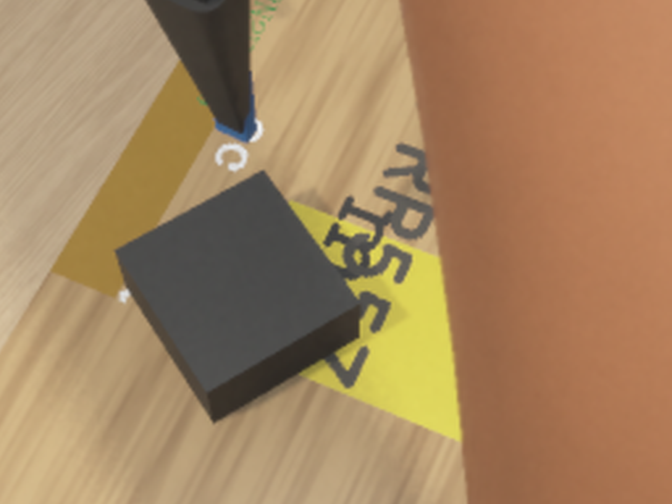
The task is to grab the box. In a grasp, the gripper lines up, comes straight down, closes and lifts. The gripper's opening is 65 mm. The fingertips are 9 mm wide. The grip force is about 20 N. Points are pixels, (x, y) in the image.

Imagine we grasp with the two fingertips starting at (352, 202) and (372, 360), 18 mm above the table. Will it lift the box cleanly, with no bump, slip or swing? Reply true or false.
false
